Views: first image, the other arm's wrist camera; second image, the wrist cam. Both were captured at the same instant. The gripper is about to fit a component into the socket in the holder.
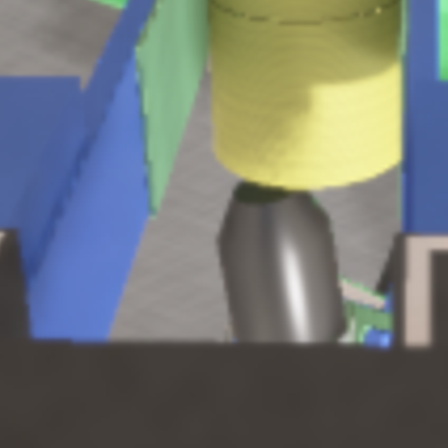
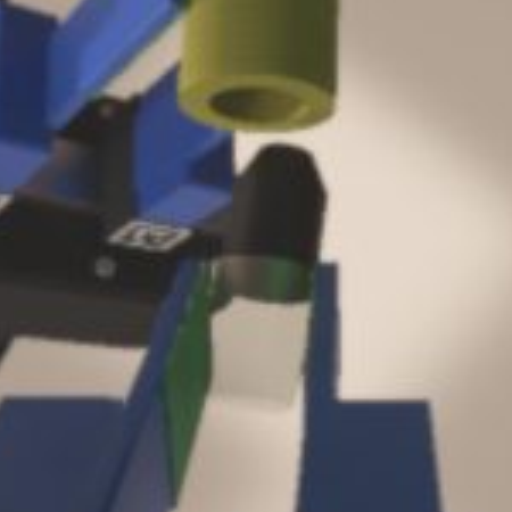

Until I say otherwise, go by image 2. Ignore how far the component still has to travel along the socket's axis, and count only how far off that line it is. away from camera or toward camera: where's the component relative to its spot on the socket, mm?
away from camera, 3.6 mm
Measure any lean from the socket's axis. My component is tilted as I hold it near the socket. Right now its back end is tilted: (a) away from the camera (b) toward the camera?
b
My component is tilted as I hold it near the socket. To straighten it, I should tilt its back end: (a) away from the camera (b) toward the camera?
a
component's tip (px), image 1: [266, 187]
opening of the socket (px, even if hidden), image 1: [310, 141]
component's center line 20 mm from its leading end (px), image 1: [287, 313]
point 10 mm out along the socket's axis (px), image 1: [312, 206]
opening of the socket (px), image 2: [257, 106]
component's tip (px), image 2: [286, 153]
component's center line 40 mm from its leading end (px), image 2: [252, 383]
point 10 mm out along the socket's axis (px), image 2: [255, 162]
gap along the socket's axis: 7.1 mm
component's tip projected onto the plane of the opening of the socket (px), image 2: [287, 115]
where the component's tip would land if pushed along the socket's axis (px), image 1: [265, 141]
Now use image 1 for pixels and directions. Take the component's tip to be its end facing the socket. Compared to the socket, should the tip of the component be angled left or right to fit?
Right.
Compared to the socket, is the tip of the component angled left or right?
Left.
